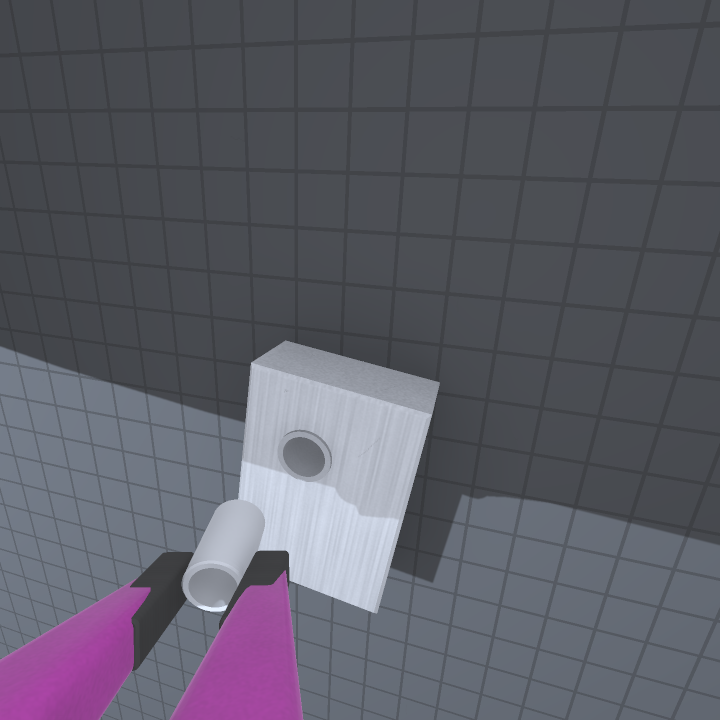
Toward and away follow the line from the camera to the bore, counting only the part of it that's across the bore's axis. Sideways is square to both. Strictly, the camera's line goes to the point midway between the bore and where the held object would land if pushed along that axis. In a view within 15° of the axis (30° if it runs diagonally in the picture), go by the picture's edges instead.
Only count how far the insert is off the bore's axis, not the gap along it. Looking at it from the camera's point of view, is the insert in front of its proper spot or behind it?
behind

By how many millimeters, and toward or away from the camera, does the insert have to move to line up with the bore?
5 mm toward the camera.

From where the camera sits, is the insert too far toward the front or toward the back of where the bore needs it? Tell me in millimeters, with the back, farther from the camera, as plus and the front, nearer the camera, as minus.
+5 mm

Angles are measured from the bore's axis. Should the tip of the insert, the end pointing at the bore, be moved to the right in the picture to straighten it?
Yes

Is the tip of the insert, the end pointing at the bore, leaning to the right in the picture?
No

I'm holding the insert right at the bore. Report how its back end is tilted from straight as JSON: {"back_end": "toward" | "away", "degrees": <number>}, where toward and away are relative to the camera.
{"back_end": "toward", "degrees": 11}

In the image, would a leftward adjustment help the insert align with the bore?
No
